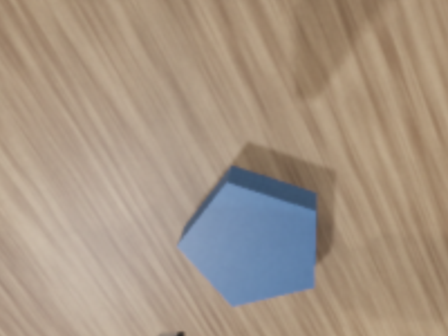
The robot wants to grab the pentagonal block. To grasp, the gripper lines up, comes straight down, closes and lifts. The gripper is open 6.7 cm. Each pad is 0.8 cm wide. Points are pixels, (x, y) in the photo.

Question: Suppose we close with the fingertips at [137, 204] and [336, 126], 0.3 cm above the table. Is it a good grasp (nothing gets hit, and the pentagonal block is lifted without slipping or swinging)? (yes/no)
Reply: no
